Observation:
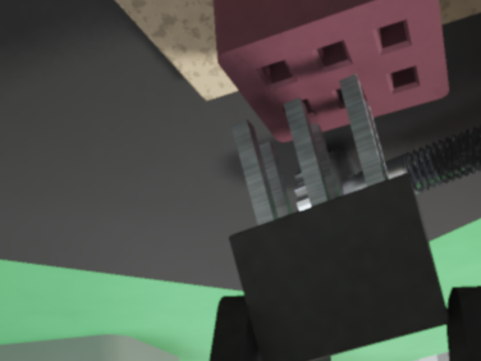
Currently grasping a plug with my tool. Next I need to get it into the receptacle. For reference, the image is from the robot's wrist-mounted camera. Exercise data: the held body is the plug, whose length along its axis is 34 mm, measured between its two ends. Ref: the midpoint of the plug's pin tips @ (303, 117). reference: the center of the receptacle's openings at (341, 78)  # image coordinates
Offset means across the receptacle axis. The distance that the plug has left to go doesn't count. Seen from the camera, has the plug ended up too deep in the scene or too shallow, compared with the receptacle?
Too deep

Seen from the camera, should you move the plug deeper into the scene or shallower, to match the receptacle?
Shallower

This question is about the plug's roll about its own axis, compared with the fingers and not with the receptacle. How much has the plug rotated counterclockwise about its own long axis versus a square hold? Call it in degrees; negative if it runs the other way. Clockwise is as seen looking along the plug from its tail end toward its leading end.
+12.7

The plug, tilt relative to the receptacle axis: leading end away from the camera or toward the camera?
Toward

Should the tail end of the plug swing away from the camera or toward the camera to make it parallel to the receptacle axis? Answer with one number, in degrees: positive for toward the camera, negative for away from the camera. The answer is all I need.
+8.6

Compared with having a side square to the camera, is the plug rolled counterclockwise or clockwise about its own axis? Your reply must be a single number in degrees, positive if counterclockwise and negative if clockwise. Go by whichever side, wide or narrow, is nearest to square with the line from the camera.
+11.4

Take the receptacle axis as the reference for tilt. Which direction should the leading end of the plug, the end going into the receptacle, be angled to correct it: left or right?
right

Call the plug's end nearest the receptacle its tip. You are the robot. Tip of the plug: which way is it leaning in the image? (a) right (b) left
b
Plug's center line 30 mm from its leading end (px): (357, 317)
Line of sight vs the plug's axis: 63.1°
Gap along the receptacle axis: 3.1 mm
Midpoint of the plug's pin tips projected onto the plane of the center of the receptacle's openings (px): (301, 97)
